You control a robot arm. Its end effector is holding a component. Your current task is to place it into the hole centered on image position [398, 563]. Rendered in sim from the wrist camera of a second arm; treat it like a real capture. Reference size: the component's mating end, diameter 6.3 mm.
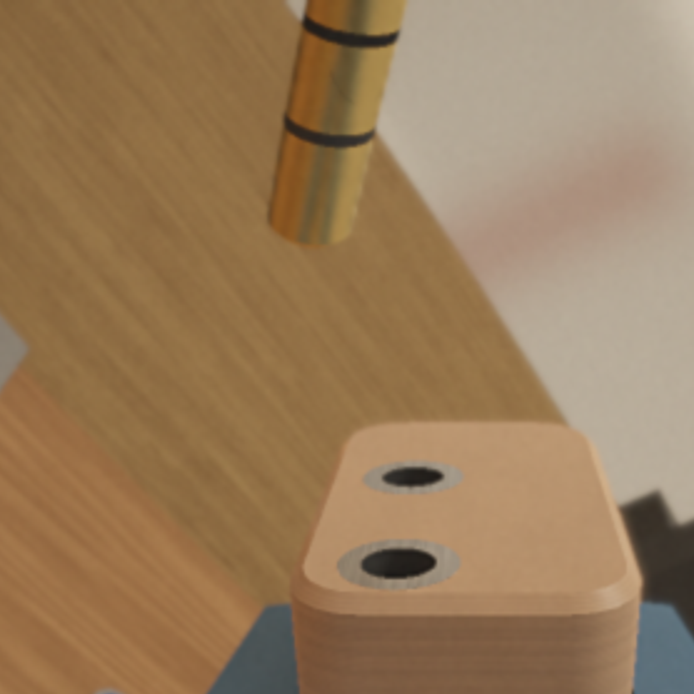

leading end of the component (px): [307, 231]
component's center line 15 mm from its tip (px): [345, 49]
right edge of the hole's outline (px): [436, 561]
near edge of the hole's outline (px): [400, 579]
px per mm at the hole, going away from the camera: 4.6
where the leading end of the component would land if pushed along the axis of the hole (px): [328, 598]
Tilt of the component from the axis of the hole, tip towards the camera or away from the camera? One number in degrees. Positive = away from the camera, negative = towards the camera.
27.4
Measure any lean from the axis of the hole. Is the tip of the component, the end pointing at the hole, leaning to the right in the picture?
No
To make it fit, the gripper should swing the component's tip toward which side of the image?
Right
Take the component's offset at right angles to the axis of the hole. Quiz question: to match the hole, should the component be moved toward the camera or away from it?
Away from it
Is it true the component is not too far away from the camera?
Yes
